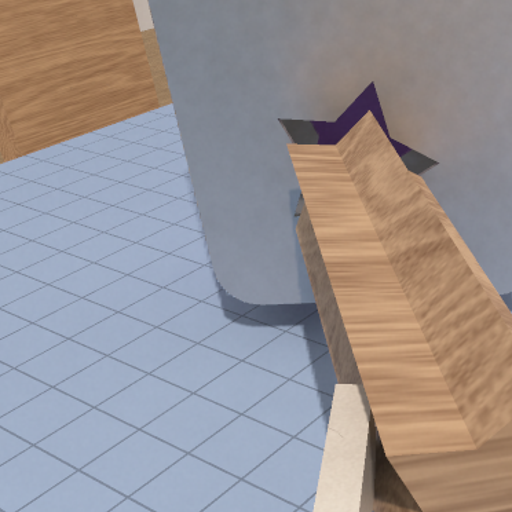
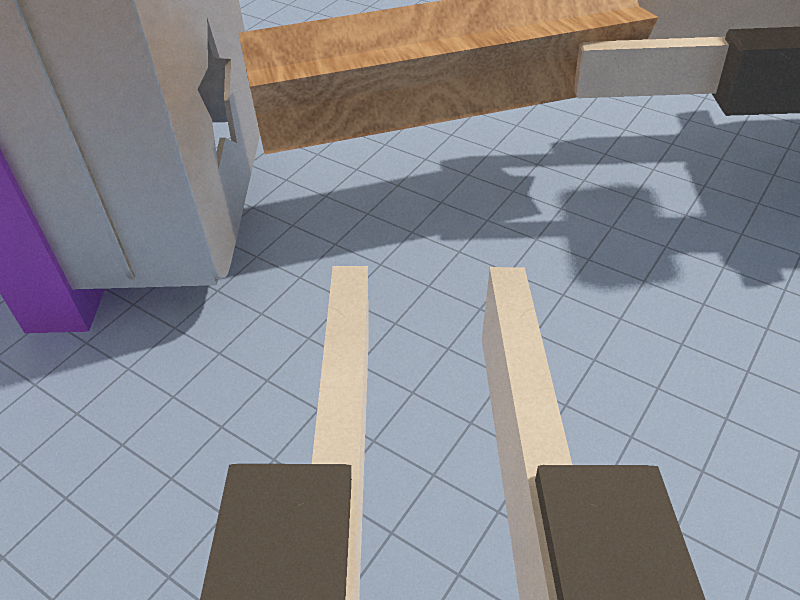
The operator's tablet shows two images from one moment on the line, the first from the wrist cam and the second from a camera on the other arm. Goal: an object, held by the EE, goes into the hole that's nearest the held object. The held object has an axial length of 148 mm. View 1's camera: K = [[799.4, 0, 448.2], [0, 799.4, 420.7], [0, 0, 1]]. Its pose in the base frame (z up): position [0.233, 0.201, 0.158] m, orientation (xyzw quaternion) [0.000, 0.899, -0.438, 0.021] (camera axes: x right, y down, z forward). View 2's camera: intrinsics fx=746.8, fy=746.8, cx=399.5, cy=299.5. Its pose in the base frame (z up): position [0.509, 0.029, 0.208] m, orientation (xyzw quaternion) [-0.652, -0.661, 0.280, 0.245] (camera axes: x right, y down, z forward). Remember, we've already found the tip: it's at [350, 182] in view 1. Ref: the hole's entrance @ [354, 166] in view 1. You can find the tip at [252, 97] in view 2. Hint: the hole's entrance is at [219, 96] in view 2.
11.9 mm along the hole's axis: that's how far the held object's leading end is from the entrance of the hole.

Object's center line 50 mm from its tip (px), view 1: [381, 251]
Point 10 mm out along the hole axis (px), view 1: [351, 178]
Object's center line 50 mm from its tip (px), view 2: [385, 74]
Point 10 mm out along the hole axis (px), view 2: [246, 95]
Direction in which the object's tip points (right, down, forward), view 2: [-0.97, 0.21, -0.14]
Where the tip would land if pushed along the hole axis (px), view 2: [219, 98]
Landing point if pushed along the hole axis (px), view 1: [353, 168]

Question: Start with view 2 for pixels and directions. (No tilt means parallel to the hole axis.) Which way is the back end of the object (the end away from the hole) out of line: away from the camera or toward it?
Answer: Away from the camera

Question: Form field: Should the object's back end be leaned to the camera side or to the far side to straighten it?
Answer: The back end should be leaned 12.4° to the camera side.

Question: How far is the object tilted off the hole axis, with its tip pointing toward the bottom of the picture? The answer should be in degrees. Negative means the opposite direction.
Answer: 7.5

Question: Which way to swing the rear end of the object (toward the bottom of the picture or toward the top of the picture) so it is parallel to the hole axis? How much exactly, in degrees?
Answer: Down, 7.5°

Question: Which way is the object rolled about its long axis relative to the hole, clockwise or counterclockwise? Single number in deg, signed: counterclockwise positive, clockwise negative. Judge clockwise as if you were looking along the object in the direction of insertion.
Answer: -3.2
